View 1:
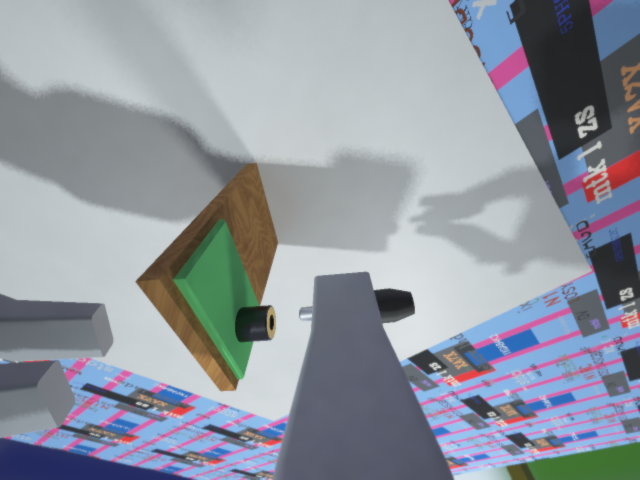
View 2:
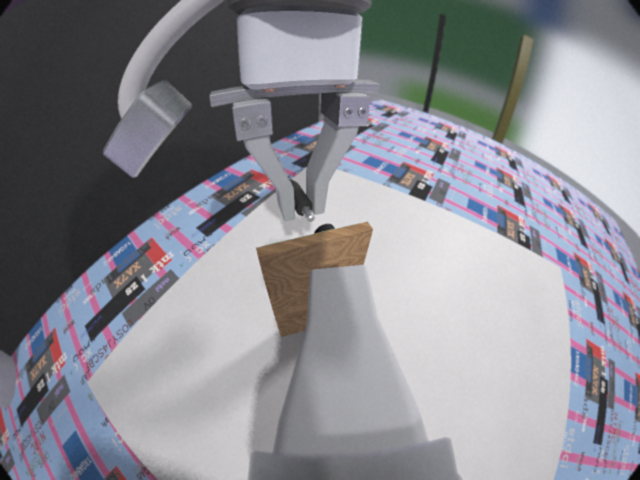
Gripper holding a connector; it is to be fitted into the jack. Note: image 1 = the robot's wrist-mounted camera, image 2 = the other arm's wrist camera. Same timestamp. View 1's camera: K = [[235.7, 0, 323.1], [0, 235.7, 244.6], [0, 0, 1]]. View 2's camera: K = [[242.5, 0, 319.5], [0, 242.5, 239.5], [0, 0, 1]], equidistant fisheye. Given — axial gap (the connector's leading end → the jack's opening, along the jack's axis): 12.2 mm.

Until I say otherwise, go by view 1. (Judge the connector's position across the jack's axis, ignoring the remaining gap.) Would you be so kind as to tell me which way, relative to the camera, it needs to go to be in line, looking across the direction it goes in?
Away from the camera

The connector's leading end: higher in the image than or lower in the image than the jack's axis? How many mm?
2.1 mm higher

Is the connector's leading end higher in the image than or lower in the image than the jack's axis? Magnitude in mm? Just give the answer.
2.1 mm higher

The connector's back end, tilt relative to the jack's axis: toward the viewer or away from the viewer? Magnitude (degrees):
6.3° toward

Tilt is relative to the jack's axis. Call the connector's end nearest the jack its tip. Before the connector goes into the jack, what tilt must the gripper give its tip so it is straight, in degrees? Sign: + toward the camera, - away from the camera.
+6.3°

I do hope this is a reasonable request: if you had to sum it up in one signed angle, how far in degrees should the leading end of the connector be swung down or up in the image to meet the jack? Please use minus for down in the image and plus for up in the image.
+1.8°

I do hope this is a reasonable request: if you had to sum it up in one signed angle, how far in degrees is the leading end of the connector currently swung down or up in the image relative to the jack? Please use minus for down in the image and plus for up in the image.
-1.8°
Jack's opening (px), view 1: (271, 322)
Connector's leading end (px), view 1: (300, 314)
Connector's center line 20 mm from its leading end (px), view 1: (351, 309)
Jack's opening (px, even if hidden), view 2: (324, 231)
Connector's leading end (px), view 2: (311, 219)
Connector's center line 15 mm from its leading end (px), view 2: (302, 205)
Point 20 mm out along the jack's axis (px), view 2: (313, 210)
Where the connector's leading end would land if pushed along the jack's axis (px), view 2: (318, 232)
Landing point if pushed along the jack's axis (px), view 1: (269, 316)

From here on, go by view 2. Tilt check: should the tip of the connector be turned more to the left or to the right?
left

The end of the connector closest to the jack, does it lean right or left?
It leans right.

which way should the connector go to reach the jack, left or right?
right

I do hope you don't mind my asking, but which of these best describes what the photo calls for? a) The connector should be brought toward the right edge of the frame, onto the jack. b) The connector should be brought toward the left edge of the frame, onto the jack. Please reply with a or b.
a
